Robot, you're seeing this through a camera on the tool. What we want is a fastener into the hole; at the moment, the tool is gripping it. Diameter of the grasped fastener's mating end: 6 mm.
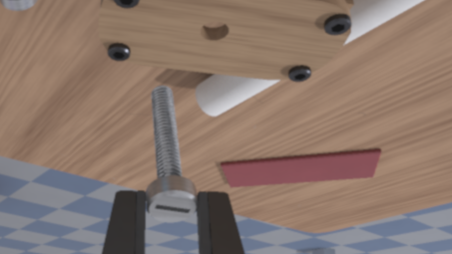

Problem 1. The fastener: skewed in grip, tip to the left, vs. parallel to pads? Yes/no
Yes
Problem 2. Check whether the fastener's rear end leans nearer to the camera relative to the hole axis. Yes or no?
Yes
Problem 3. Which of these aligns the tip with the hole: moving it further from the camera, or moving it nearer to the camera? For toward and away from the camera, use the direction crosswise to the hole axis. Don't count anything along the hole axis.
Nearer
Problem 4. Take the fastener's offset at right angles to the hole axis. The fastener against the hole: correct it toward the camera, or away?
toward the camera
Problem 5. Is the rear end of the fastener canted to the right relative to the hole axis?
Yes
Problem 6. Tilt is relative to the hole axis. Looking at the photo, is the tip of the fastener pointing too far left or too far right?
It's pointing too far left.
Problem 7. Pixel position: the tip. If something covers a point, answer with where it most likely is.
[161, 93]
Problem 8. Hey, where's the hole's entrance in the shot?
[214, 31]
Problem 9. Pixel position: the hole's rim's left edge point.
[200, 31]
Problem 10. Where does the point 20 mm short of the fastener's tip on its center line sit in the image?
[166, 145]
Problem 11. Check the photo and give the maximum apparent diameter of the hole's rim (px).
29
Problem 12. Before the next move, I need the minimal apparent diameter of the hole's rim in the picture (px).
19
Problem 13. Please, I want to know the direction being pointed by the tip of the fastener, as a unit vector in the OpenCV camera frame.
[-0.04, -0.73, 0.68]
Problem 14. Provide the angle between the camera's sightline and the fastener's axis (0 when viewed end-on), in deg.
39.4
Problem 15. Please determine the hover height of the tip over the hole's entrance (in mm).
4
